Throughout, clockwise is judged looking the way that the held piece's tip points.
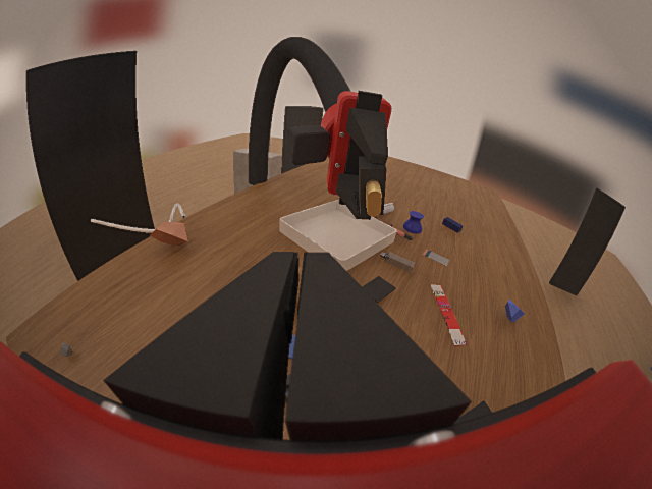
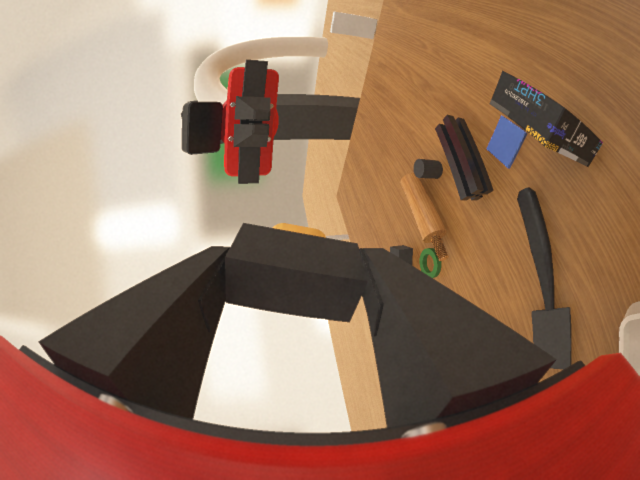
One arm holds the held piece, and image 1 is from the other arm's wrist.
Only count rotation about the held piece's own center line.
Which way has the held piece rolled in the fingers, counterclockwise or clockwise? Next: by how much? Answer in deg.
11 deg clockwise
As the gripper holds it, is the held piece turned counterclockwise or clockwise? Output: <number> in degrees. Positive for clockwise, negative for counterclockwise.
+11
